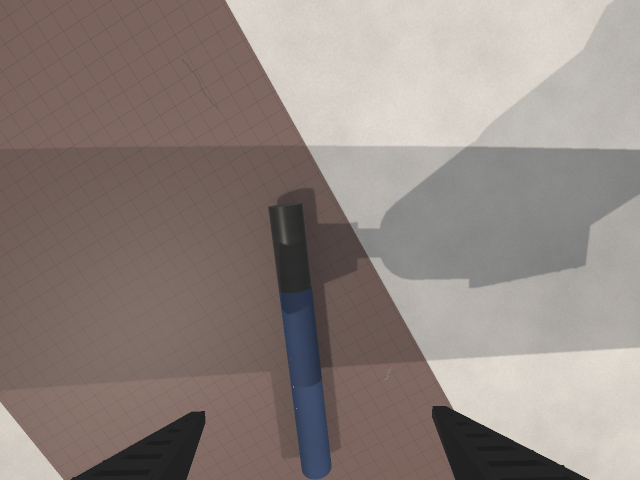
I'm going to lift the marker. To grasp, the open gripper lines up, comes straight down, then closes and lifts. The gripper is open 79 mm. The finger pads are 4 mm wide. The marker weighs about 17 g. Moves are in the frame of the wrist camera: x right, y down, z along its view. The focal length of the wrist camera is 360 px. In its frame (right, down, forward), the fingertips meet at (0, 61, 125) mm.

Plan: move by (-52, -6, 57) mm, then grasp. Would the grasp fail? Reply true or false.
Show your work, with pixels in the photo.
Open fingertips: (138, 348) and (295, 345)
Their height above the table: 5 mm
Way in: a finger hits the marker at (301, 351).
Answer: true
